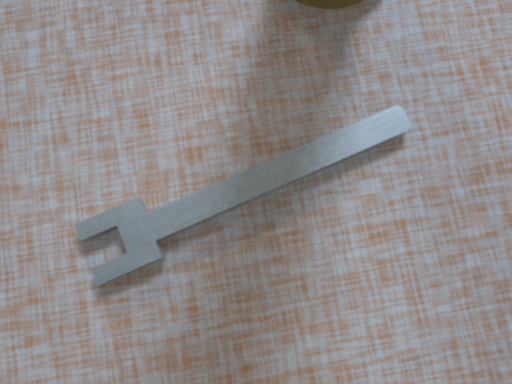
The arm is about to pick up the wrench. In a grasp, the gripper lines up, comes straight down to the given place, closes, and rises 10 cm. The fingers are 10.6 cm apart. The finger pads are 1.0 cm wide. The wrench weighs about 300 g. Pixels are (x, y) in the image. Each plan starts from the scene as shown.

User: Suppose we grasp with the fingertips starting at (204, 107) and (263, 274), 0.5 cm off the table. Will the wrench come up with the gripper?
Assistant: Yes.

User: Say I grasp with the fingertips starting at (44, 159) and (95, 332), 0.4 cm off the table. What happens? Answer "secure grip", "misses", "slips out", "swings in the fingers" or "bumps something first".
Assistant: misses

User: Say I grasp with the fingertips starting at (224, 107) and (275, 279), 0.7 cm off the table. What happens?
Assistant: It's held firmly, and lifts cleanly.

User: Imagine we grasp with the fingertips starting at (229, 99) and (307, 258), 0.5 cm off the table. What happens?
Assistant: It's held firmly, and lifts cleanly.
